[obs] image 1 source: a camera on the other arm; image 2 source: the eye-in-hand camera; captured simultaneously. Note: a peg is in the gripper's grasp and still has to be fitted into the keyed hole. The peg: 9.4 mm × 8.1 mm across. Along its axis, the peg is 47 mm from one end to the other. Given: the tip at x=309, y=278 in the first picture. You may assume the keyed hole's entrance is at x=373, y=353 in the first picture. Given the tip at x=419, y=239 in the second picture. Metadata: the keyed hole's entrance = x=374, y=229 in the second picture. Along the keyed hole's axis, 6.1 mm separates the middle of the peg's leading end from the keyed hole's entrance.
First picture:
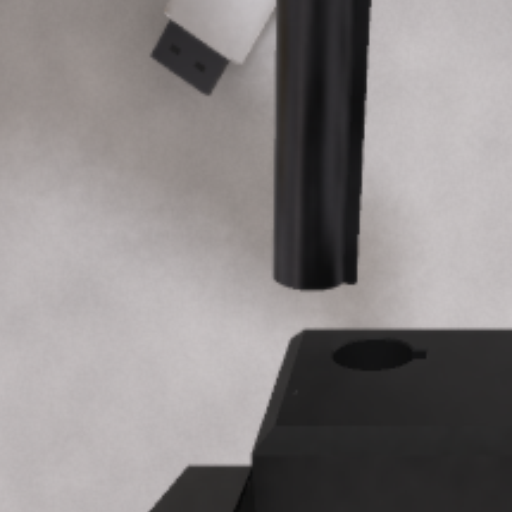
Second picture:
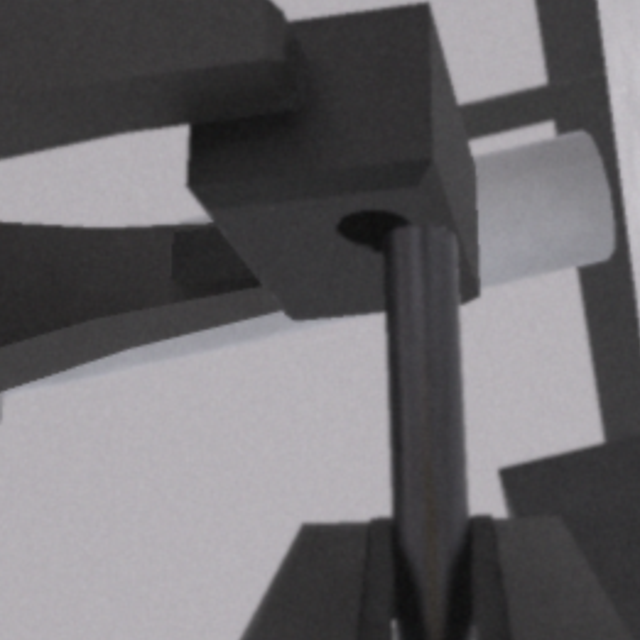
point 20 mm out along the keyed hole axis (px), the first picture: x=367, y=169
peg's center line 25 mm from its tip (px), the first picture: x=315, y=45
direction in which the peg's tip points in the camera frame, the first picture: [-0.08, 0.89, 0.44]
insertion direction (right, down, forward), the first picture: [0.00, 0.90, 0.44]
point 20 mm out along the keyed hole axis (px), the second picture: x=375, y=386
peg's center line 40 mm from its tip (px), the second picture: x=433, y=603
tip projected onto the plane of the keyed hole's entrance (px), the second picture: x=418, y=190
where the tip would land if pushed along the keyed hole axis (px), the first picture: x=312, y=329
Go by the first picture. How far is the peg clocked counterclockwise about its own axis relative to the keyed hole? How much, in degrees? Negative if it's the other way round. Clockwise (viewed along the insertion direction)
2
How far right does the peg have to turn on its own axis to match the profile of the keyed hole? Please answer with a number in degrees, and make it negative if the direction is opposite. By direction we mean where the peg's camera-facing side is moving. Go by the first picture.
-2
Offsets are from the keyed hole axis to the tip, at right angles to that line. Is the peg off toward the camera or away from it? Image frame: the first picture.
away
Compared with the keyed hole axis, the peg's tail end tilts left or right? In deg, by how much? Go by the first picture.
right, 5°
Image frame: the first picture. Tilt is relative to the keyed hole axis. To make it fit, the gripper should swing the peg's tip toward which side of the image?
Right
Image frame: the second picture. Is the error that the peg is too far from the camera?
No
